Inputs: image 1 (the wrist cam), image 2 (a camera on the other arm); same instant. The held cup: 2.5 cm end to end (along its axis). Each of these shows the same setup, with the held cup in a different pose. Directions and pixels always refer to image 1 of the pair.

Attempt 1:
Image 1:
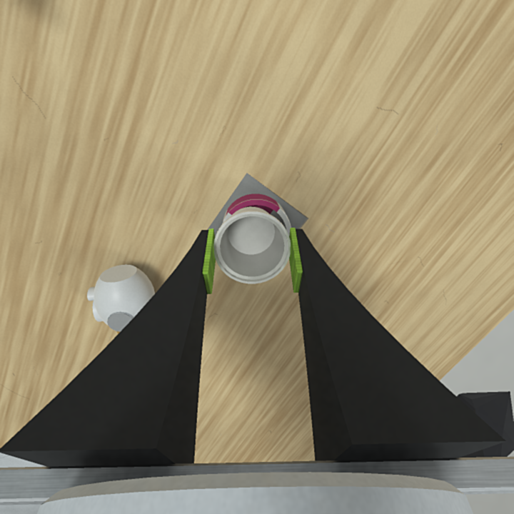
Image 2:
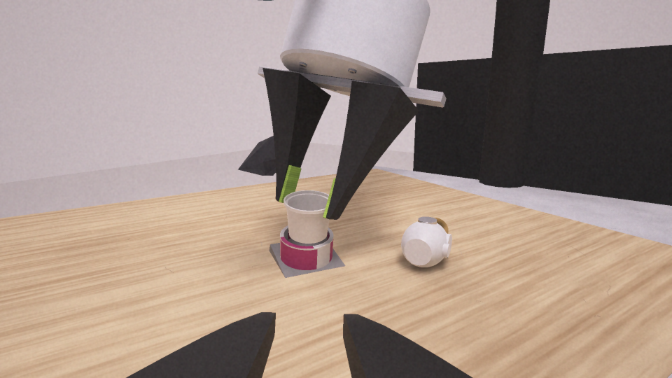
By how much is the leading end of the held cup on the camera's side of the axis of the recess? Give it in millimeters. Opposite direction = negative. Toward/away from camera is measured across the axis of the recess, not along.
+2.8
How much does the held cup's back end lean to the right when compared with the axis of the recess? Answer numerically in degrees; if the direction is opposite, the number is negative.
0
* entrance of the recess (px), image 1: (256, 235)
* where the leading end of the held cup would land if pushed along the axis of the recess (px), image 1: (251, 230)

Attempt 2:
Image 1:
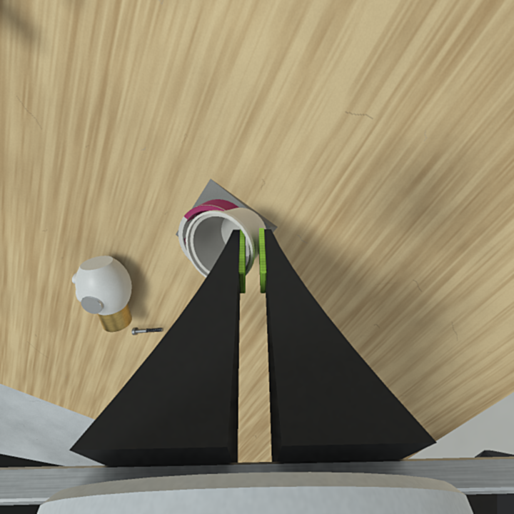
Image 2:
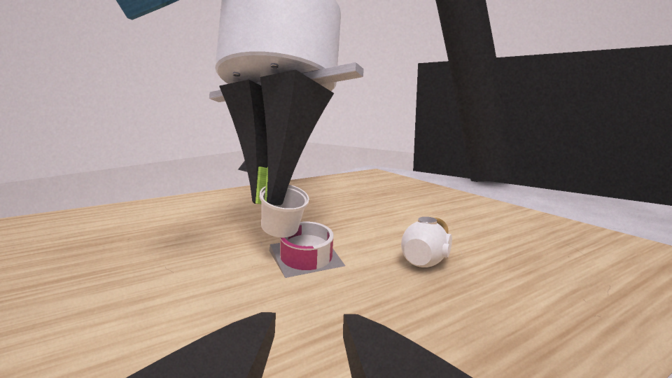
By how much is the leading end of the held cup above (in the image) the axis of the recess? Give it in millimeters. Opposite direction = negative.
+5.8
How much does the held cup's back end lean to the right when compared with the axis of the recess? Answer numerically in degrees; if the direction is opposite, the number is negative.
-10
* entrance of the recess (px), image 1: (209, 240)
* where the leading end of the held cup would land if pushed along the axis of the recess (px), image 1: (244, 231)

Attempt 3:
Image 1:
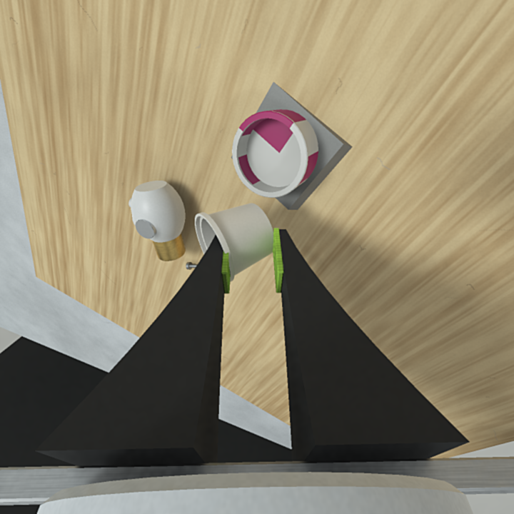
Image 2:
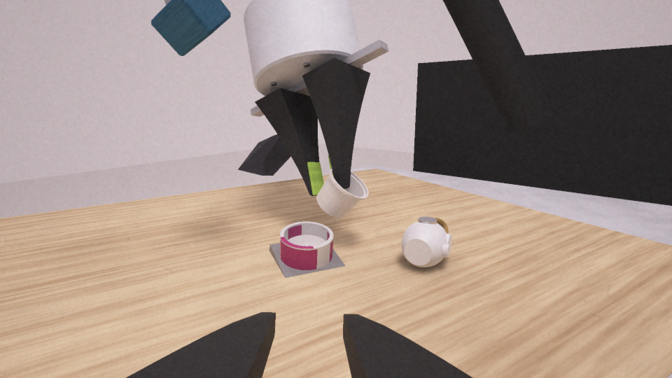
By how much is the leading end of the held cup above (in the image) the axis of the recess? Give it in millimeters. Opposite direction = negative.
-30.7
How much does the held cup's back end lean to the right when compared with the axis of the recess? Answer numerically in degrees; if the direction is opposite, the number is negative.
-30
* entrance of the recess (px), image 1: (267, 157)
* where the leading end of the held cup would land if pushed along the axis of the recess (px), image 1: (267, 221)

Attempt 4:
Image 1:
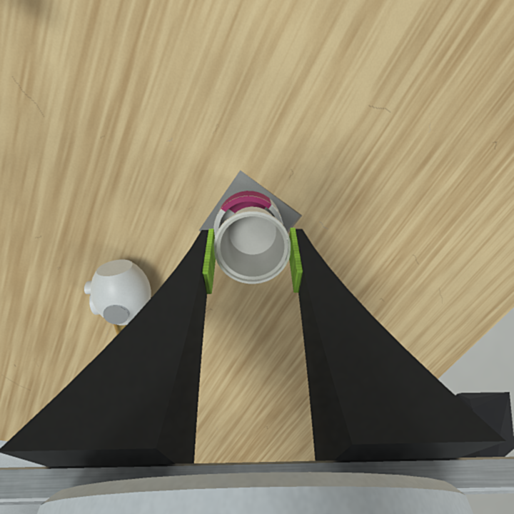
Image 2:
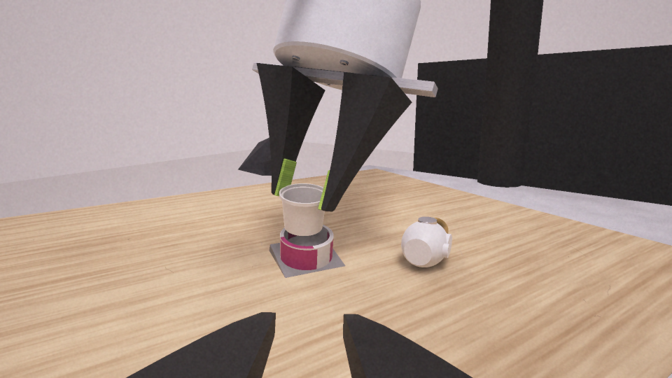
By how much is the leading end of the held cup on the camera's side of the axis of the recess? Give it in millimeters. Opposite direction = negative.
+1.5
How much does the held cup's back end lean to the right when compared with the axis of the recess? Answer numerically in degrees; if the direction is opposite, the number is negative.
0
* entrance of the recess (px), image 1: (248, 231)
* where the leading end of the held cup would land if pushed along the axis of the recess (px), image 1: (252, 228)

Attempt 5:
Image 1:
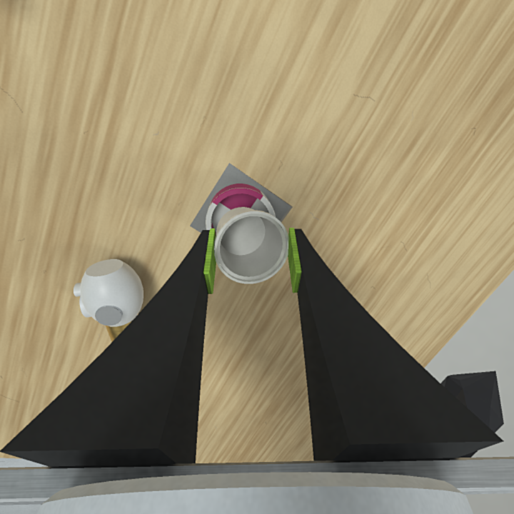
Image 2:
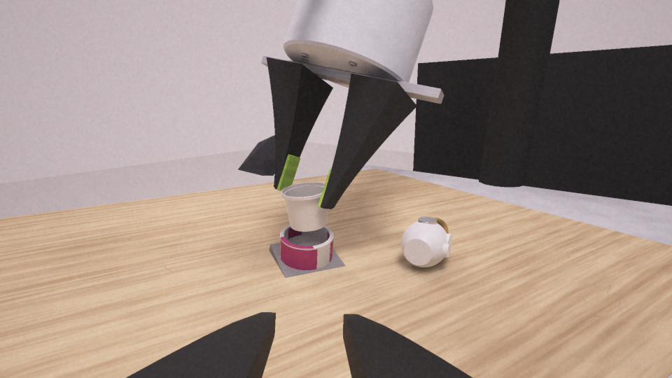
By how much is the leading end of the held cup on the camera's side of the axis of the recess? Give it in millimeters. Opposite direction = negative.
-2.4
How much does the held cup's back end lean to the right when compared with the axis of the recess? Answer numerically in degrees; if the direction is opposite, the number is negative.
+9
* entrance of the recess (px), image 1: (241, 223)
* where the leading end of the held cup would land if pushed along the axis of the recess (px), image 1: (241, 228)

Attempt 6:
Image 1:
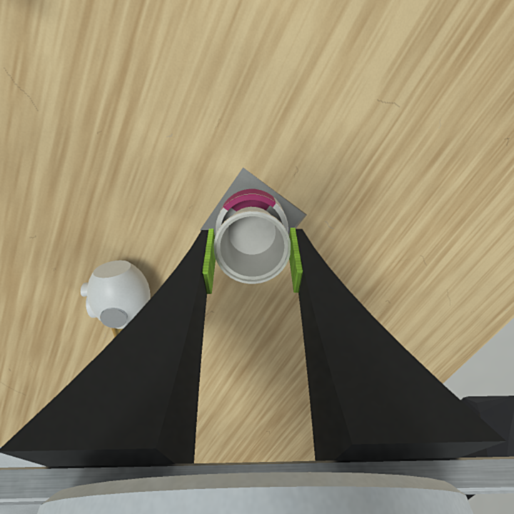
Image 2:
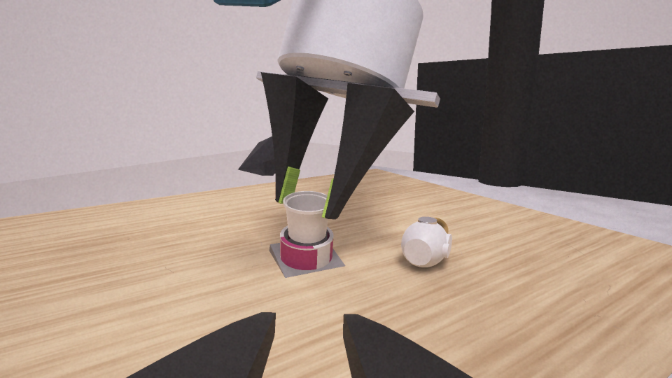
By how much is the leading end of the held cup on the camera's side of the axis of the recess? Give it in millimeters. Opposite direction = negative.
-0.4
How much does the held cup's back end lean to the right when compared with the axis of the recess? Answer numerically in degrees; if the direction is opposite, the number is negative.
0
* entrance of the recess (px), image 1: (252, 231)
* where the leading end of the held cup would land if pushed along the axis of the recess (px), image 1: (252, 231)
